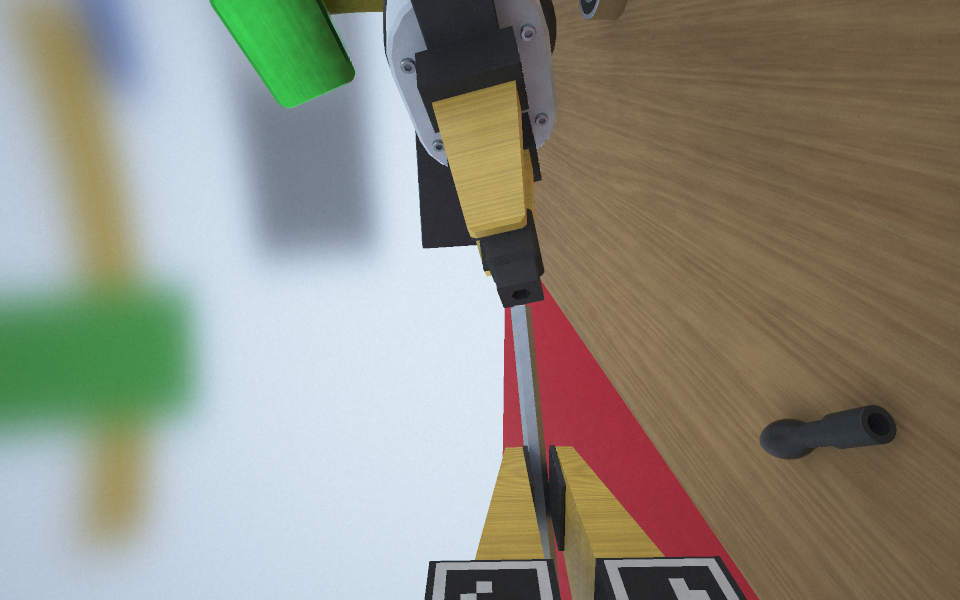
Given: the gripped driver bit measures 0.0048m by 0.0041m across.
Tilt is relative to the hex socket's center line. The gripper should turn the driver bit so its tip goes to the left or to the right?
So the tip goes to the left.

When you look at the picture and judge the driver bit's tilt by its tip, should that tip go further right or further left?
The tip should go further left.

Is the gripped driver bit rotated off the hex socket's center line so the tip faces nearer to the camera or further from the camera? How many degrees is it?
22° nearer

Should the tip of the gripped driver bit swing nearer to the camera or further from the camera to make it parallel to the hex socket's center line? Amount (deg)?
22° further

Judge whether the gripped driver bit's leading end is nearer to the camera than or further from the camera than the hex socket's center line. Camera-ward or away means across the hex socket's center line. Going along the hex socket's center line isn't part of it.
Nearer

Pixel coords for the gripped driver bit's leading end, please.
(520, 306)

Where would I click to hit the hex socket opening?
(521, 294)

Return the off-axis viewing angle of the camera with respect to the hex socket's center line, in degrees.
59

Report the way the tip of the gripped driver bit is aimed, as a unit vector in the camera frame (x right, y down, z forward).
[-0.08, -0.98, 0.16]

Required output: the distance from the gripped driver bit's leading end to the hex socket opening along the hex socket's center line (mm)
7.4

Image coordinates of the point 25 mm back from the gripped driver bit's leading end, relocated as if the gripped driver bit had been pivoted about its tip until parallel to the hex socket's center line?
(537, 406)

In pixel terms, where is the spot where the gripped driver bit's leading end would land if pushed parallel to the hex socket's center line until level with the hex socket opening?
(516, 280)

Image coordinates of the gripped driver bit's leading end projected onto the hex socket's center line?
(525, 319)

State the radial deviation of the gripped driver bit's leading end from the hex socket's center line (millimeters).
7.1
